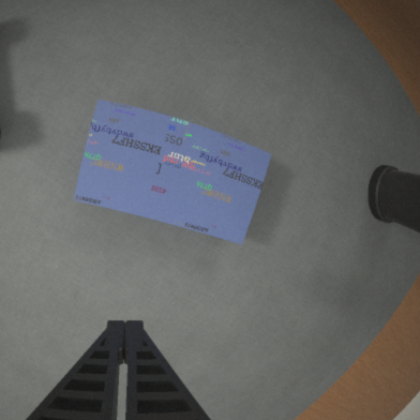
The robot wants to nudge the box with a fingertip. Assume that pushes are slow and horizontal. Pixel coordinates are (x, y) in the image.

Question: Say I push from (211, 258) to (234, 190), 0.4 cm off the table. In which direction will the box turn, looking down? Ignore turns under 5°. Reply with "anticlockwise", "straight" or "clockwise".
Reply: anticlockwise
